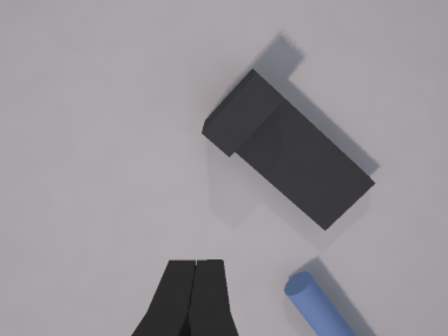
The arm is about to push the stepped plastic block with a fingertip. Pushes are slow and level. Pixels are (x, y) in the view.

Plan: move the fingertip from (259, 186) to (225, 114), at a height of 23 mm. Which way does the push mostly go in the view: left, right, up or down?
up

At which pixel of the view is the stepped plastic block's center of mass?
(278, 142)

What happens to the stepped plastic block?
It slides, and turns clockwise by about 25° (seen from above).
